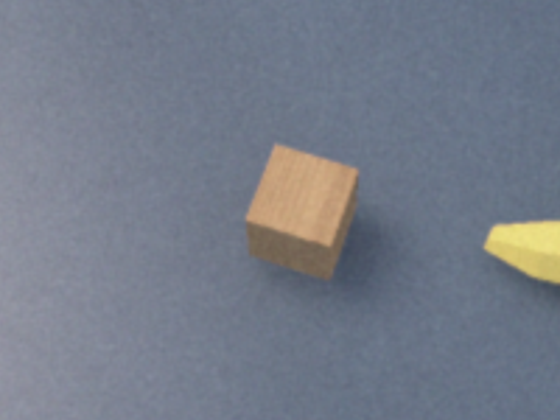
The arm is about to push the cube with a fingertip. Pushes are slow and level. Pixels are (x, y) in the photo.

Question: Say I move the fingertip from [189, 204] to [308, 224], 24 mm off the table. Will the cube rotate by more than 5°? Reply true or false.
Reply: true
